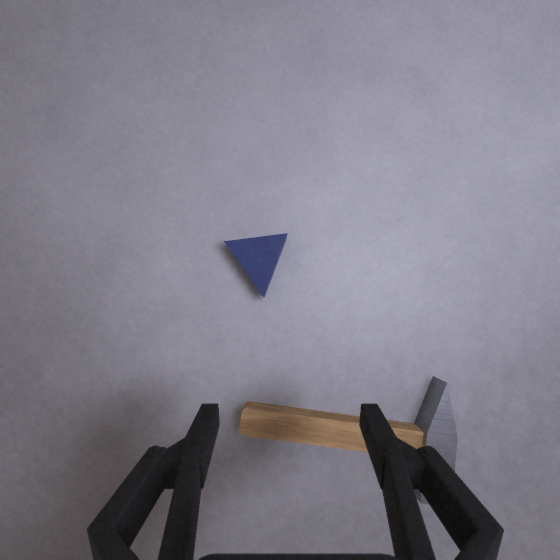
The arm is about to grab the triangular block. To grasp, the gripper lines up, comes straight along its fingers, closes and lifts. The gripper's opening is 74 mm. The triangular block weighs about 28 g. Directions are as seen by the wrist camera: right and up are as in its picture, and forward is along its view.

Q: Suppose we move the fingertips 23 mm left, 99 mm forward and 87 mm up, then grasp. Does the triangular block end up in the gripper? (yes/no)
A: no

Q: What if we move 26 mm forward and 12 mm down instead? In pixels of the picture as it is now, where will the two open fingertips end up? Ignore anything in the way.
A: (227, 417) and (349, 417)

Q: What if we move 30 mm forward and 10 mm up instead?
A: (228, 378) and (347, 378)

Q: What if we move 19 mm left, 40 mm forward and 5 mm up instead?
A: (201, 380) and (315, 380)

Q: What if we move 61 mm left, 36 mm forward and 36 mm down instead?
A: (134, 446) and (250, 446)

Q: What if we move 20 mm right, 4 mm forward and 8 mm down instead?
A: (256, 427) and (394, 427)

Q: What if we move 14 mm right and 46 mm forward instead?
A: (253, 385) and (364, 385)

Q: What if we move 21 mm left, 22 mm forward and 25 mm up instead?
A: (189, 357) and (314, 357)

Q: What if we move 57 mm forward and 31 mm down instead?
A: (234, 425) and (339, 425)
